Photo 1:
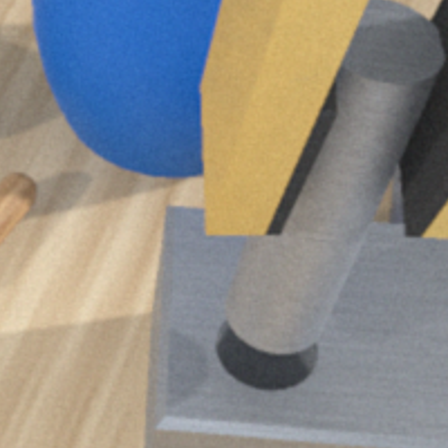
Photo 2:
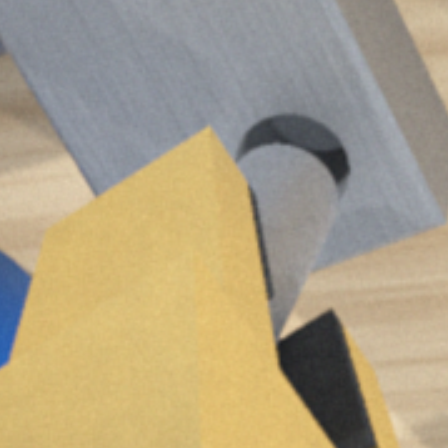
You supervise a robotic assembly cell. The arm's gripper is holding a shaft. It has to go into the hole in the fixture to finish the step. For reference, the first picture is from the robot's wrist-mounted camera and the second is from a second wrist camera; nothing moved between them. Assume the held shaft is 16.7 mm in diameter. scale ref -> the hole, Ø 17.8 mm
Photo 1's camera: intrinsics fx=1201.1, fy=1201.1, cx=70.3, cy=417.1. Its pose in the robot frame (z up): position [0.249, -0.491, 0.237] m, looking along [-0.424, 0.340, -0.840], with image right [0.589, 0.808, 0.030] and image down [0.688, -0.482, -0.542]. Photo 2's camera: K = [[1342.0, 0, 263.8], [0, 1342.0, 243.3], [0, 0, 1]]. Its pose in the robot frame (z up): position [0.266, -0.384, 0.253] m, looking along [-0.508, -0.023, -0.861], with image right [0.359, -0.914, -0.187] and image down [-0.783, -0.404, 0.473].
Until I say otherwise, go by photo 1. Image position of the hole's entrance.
(266, 348)

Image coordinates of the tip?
(274, 313)

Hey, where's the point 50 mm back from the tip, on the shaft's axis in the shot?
(367, 76)

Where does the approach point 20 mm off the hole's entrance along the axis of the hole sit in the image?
(287, 273)

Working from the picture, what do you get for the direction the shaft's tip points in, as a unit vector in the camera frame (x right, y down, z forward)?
[-0.10, 0.55, 0.83]

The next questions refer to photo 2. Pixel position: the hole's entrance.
(292, 167)

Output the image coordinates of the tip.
(282, 197)

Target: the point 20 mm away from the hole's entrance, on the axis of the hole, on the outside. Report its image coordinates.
(268, 228)

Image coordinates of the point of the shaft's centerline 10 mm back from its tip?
(266, 225)

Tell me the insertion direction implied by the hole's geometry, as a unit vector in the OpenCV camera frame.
[0.19, -0.47, 0.86]

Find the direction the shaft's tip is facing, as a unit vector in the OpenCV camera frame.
[0.23, -0.42, 0.88]

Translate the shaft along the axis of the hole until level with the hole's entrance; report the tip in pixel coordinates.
(293, 169)

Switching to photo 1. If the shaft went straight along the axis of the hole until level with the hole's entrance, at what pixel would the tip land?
(264, 347)

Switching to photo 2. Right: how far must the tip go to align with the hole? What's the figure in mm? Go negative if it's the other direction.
0

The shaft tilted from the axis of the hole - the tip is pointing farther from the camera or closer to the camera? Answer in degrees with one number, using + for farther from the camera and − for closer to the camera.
2
